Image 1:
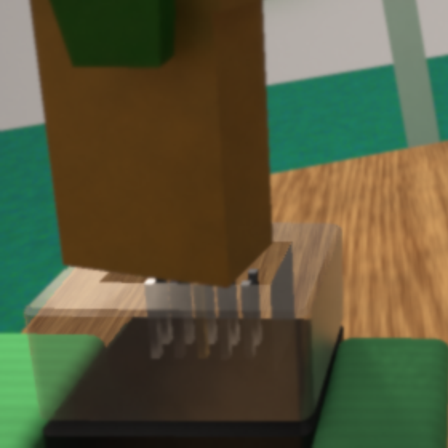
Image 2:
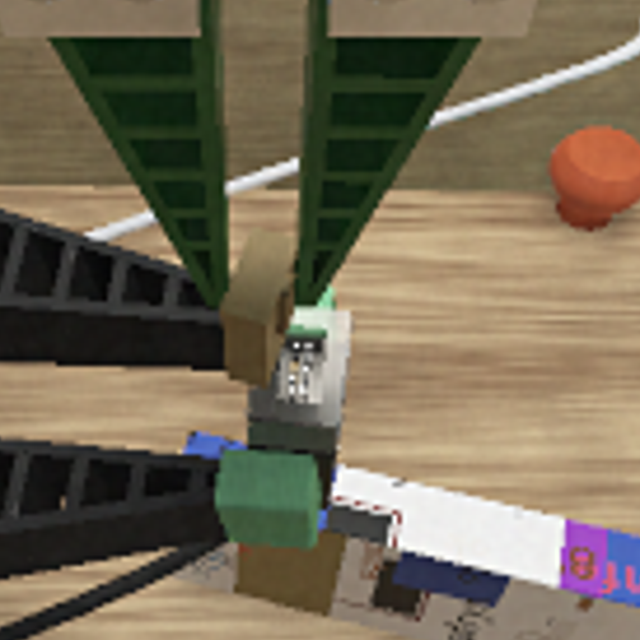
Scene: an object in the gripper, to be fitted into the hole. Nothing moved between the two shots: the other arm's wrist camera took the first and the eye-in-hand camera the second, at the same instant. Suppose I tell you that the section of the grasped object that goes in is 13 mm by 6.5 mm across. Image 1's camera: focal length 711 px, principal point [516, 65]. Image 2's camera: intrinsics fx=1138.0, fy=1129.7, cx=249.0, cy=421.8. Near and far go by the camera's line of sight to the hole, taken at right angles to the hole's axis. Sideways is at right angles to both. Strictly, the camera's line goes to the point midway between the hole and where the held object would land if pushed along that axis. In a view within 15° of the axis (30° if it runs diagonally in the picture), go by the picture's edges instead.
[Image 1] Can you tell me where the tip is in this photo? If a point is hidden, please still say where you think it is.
[172, 256]

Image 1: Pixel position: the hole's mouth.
[201, 260]

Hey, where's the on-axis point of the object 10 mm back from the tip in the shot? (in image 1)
[162, 133]

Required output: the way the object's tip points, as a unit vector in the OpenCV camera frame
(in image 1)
[-0.05, 0.97, 0.26]

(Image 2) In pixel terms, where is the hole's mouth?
[300, 363]

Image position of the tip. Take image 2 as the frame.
[259, 349]

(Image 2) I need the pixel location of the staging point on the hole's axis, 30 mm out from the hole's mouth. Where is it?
[306, 260]

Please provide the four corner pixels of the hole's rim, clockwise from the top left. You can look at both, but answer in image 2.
[283, 323], [327, 328], [318, 403], [273, 398]

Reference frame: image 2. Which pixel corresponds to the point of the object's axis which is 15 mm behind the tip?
[259, 300]

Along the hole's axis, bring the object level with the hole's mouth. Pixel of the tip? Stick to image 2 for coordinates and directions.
[259, 361]

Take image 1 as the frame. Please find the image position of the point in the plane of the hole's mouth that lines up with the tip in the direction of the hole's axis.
[176, 304]

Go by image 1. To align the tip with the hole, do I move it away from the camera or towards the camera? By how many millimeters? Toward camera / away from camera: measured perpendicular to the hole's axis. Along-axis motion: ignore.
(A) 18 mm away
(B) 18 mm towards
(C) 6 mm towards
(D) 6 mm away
D

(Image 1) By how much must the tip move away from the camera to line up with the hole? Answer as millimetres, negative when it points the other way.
+6

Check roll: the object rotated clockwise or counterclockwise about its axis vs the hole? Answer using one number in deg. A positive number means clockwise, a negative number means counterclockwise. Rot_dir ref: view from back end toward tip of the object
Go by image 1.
+11.4

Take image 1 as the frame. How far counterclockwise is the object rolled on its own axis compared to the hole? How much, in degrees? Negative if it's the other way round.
-11.4

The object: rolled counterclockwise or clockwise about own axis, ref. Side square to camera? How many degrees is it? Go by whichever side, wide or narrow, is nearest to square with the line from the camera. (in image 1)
35.6° clockwise

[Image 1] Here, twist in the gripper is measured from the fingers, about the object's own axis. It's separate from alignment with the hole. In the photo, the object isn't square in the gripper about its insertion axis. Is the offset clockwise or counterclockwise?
Clockwise

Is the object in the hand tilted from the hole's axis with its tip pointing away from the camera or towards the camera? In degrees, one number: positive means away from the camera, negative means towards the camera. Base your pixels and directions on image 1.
-0.2

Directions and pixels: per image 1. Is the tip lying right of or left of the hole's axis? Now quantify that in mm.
2 mm left

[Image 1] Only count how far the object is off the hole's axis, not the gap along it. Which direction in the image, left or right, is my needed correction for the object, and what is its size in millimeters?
Right, 2 mm
